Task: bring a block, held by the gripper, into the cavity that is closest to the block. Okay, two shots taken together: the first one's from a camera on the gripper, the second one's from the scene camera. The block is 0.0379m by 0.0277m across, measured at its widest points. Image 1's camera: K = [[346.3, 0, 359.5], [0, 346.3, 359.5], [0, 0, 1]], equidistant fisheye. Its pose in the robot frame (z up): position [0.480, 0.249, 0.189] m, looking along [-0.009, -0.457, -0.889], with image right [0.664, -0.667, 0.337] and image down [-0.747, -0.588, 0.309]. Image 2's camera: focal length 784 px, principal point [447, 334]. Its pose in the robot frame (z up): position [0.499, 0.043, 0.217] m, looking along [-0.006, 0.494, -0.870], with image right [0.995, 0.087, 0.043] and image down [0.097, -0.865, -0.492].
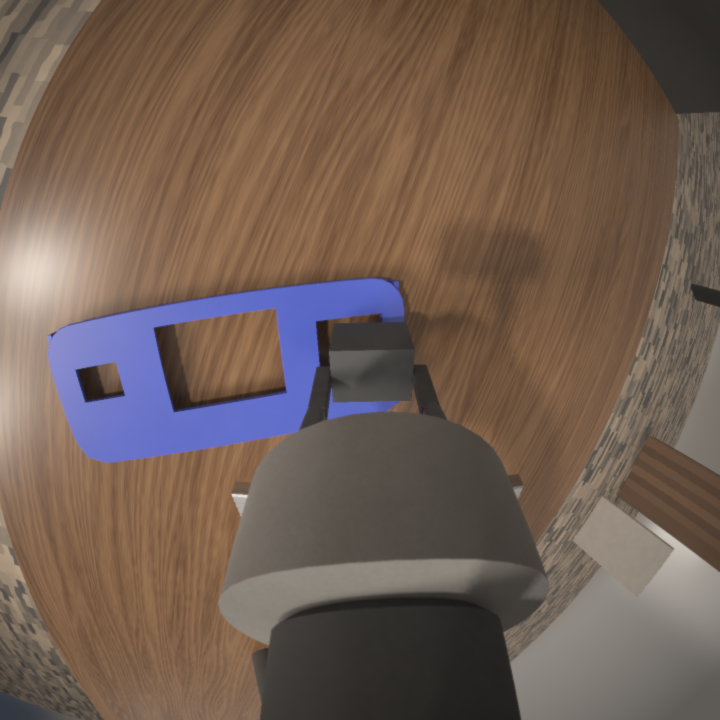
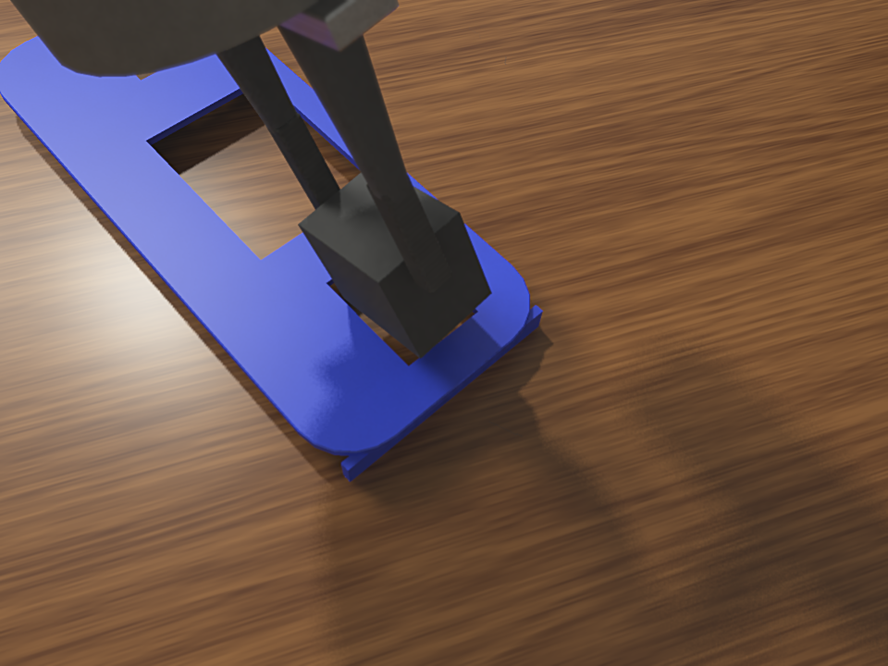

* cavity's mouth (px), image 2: [401, 297]
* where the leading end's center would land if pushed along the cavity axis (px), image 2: [415, 314]
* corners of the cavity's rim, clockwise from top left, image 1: [315, 321], [382, 312], [383, 359], [320, 370]
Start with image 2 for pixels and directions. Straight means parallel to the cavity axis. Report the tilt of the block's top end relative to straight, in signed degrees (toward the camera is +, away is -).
-10°
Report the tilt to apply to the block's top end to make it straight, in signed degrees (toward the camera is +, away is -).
+10°
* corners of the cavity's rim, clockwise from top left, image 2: [325, 283], [395, 234], [478, 311], [408, 366]
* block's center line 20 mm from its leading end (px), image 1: [371, 364]
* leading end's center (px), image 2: [415, 296]
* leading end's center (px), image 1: [370, 346]
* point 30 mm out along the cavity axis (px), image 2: [400, 238]
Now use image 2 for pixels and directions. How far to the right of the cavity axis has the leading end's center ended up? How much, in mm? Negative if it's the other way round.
+4.1
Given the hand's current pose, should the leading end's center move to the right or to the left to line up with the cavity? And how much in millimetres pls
4.1 mm left
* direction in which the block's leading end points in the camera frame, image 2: [0.30, 0.59, 0.75]
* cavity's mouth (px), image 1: [351, 341]
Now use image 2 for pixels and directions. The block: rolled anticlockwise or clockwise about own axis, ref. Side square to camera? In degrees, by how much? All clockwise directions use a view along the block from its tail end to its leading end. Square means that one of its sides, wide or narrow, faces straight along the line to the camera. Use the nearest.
20° anticlockwise
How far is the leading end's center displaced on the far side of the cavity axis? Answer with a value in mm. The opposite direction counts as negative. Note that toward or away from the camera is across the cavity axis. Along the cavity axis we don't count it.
-6.1
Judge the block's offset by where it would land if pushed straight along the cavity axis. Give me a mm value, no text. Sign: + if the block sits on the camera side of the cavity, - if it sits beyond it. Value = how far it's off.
6.1
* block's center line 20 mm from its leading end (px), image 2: [391, 250]
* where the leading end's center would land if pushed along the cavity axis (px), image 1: [363, 341]
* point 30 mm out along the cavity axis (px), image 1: [370, 357]
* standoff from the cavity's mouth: 10.2 mm
